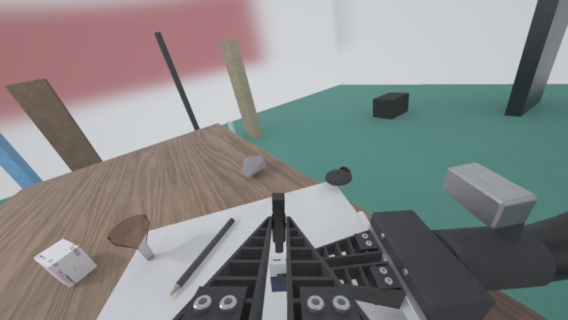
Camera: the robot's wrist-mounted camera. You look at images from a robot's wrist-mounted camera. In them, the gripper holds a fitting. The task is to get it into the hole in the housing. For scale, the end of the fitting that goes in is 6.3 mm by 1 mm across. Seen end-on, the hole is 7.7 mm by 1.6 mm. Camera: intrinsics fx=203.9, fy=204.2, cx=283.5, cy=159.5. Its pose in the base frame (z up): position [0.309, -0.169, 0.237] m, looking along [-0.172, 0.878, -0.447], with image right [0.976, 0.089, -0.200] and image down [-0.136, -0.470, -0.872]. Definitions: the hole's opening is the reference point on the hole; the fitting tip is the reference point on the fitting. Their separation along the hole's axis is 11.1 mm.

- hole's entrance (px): x=277, y=260
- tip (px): x=279, y=252
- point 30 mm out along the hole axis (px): x=274, y=232
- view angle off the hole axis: 36.2°
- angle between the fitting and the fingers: 71.3°
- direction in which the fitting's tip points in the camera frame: [0.00, 0.89, 0.46]
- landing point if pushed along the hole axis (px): x=280, y=262
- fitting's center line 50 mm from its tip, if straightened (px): x=274, y=200
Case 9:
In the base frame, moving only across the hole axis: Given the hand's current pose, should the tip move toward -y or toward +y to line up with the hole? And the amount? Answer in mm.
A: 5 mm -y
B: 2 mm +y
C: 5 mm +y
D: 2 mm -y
B
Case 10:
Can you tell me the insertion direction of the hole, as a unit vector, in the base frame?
[-0.16, 0.00, -0.99]
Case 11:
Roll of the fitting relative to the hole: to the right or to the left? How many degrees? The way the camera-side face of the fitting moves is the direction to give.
Hard to tell from this view: probably between 5.0° left and 28.0° right. A closer look or another angle would help.
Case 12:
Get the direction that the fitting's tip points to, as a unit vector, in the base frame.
[-0.20, -0.02, -0.98]
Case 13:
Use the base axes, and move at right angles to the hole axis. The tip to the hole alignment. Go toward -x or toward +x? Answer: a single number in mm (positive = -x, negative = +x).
3
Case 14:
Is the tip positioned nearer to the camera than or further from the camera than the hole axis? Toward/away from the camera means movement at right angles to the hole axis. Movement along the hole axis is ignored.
nearer
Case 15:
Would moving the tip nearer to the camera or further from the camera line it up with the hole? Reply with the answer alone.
further
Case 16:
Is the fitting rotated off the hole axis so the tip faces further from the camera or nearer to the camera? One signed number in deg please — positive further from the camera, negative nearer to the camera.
-0.5
